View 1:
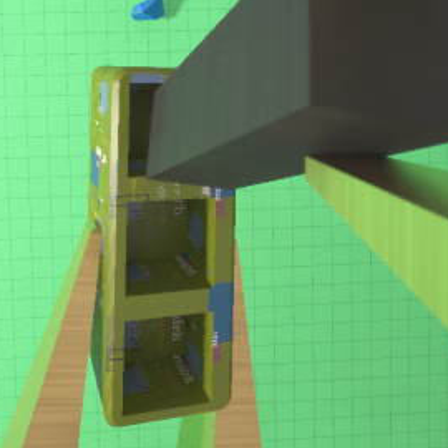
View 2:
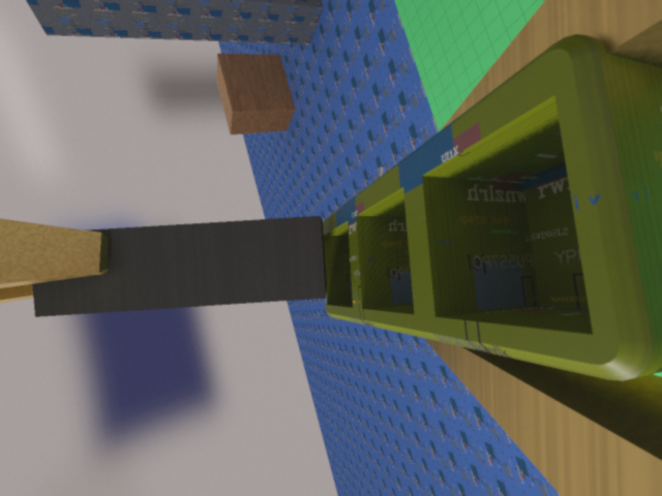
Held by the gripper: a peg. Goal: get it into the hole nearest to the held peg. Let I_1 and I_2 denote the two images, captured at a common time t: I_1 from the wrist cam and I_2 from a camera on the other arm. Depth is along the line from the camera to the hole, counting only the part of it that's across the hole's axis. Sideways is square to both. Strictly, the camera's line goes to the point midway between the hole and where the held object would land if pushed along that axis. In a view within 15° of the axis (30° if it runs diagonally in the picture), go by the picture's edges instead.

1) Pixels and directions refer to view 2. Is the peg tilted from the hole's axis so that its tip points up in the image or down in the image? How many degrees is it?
2° up

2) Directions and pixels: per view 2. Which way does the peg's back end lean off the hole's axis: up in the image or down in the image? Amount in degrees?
2° down

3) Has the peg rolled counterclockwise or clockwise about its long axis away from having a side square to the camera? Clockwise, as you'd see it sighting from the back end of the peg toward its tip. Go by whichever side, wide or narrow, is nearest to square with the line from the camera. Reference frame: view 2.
Clockwise

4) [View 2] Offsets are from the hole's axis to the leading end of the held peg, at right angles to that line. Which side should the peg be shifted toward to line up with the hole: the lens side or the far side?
the far side

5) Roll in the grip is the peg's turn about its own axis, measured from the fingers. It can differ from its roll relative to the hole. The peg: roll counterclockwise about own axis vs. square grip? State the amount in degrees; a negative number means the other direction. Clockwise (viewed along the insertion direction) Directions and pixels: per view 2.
-10

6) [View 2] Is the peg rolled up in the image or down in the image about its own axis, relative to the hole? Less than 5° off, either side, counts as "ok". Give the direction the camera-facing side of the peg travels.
Down

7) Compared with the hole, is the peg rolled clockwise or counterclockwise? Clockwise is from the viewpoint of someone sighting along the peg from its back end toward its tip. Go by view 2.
Clockwise

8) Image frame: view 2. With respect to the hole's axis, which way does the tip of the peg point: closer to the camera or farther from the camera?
Closer
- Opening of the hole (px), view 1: x=173, y=129
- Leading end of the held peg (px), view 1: x=192, y=140
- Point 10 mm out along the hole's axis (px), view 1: x=181, y=133
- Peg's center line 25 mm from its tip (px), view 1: x=215, y=127
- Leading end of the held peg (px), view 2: x=323, y=254
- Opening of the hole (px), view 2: x=336, y=266
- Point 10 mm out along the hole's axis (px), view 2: x=315, y=267
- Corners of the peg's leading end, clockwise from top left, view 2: x=320, y=215, x=322, y=219, x=326, y=285, x=325, y=298
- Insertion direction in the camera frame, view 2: [0.95, -0.01, 0.32]
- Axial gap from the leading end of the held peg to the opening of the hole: 6.6 mm
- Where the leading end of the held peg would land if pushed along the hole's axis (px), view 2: x=338, y=254
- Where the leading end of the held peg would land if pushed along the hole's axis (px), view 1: x=187, y=137
